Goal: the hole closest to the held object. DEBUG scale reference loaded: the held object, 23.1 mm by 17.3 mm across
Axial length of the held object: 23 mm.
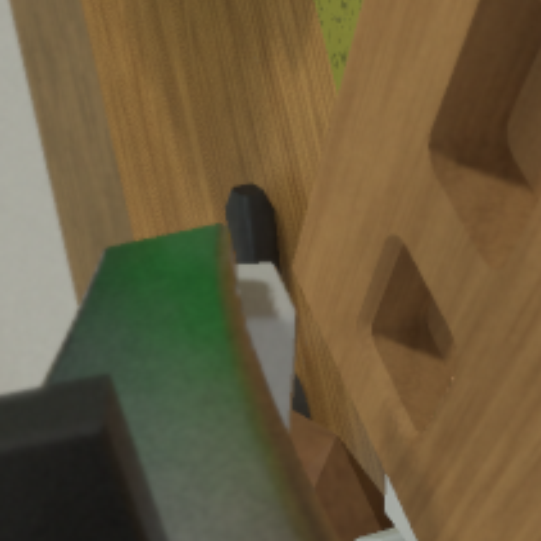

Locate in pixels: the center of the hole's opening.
(402, 343)
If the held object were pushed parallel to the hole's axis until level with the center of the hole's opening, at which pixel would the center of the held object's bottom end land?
(409, 325)
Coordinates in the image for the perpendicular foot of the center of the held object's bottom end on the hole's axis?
(277, 375)
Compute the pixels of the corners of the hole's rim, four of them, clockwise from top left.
(395, 237), (455, 353), (409, 443), (358, 335)
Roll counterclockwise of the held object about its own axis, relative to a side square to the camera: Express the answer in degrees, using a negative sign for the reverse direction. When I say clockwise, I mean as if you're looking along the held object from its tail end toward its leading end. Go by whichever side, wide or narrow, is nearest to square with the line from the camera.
-30
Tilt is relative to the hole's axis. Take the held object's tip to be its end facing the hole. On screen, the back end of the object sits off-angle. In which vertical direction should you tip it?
Down
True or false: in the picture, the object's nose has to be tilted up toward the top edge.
True
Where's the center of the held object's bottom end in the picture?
(281, 356)
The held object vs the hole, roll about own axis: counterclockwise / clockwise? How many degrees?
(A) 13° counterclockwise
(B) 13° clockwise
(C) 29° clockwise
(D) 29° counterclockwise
D
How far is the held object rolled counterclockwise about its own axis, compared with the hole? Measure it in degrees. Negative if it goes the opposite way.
29
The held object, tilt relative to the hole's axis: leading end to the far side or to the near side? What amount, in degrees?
near side, 6°
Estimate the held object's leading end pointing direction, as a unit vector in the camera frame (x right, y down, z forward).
[0.99, -0.05, 0.14]
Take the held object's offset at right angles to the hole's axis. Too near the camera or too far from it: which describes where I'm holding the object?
Too near the camera.
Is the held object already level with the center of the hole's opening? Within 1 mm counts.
no
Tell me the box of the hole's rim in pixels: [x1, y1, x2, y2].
[358, 237, 455, 443]
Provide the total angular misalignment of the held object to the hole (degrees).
12°
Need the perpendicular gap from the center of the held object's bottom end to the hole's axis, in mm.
4.8 mm
